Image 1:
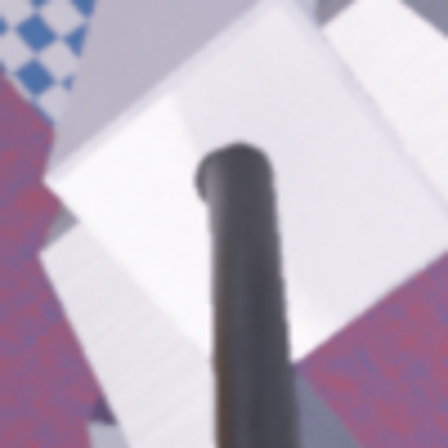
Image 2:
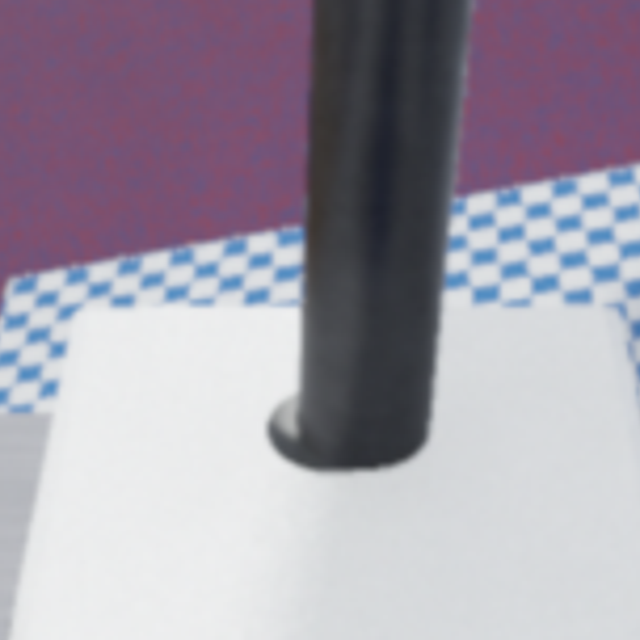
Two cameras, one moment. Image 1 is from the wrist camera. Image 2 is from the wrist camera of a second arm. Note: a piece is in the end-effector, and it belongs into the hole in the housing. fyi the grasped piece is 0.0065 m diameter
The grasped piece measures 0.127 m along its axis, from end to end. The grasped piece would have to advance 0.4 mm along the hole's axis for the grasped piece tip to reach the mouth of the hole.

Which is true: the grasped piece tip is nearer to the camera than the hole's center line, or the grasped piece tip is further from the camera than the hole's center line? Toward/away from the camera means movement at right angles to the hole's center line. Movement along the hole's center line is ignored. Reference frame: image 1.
nearer
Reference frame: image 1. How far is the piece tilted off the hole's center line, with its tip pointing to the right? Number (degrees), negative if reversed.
-4
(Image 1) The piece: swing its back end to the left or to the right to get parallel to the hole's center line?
left
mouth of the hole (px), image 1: x=228, y=181
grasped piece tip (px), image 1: x=240, y=175
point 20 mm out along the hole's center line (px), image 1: x=218, y=272
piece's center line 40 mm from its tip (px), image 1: x=253, y=374
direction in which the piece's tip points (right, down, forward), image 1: [-0.05, -0.61, 0.79]
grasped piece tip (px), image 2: x=363, y=423
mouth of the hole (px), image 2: x=335, y=427
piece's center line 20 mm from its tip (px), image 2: x=388, y=63
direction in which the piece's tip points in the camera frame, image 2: [-0.05, 0.81, 0.58]
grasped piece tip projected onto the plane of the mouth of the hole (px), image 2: x=363, y=429
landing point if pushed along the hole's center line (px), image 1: x=240, y=174
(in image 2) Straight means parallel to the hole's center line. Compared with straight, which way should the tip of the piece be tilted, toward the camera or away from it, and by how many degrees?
Toward the camera, 2°
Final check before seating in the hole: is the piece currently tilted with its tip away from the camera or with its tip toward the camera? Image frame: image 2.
It is tilted with its tip 2° away from the camera.
